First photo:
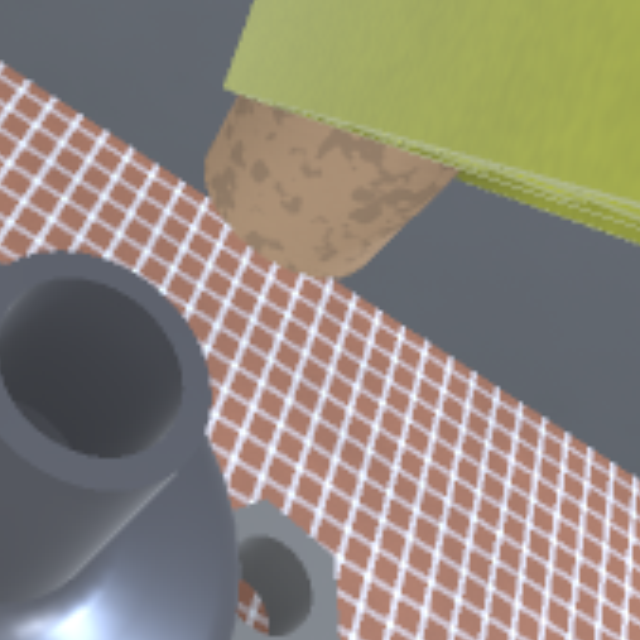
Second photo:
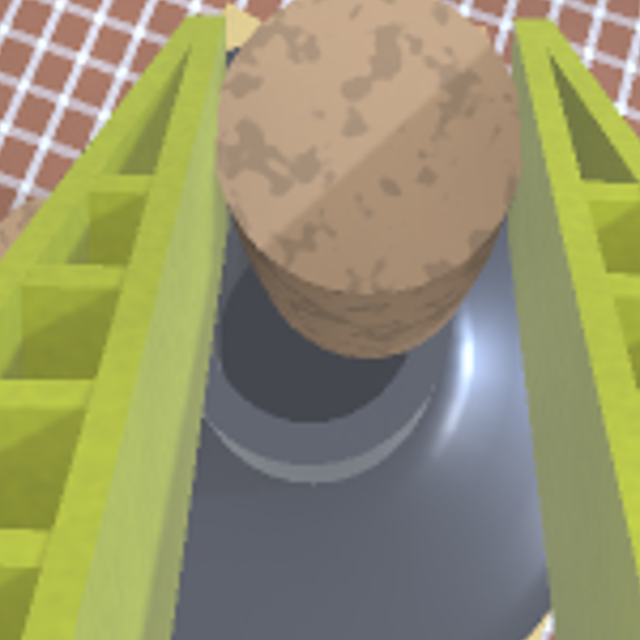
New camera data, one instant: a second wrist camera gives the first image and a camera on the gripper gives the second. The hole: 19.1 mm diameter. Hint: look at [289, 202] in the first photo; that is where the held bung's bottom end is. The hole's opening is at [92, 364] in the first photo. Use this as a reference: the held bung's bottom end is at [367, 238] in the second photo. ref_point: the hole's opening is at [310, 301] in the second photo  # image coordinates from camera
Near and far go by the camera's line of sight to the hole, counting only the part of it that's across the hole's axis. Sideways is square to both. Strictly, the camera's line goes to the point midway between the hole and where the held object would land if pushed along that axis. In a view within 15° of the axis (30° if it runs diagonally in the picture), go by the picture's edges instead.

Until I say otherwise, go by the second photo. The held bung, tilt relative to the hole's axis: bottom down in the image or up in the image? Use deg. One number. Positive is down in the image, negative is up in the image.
6.0

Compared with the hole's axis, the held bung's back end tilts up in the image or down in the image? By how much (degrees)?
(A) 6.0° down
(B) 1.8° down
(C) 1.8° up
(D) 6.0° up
D

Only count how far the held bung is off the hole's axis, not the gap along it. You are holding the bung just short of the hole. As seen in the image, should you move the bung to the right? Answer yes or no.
No

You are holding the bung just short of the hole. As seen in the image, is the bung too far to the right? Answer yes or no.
Yes
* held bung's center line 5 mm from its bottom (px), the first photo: [319, 163]
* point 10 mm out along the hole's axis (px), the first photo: [140, 307]
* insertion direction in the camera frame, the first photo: [-0.53, 0.64, 0.56]
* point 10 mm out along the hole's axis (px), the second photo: [309, 283]
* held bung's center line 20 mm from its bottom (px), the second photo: [368, 144]
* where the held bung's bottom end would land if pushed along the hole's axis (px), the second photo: [362, 300]
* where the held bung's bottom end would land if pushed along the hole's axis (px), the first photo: [136, 375]
